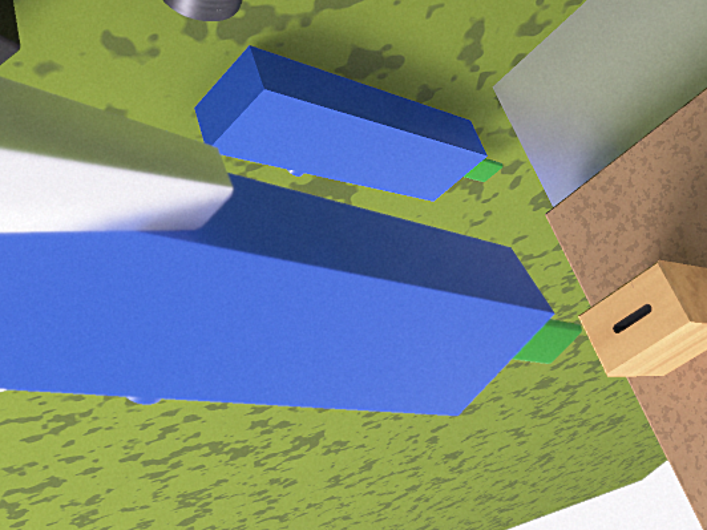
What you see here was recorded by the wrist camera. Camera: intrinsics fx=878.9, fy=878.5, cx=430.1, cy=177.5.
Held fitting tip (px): (564, 344)
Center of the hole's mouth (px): (632, 318)
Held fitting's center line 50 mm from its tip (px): (254, 295)
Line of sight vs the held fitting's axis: 37°
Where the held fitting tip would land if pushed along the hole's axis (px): (646, 346)
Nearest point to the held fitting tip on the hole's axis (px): (549, 313)

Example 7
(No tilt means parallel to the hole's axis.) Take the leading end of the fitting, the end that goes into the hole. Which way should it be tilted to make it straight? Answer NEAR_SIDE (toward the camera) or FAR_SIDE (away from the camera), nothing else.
FAR_SIDE

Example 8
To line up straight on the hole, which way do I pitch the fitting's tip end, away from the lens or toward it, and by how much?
Away from the lens, 3°

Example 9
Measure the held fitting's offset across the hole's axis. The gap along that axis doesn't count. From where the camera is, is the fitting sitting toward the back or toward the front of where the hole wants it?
front

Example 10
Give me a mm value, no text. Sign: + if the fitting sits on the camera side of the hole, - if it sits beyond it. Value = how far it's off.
2.5

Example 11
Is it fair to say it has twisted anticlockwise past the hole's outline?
Yes

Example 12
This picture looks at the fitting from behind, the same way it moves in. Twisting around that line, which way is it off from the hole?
Counterclockwise.

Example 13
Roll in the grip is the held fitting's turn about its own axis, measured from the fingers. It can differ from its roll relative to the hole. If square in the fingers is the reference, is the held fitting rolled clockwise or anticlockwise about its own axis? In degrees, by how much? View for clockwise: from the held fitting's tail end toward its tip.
Anticlockwise, 12°

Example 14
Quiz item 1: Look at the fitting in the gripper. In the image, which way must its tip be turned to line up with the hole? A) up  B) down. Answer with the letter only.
A
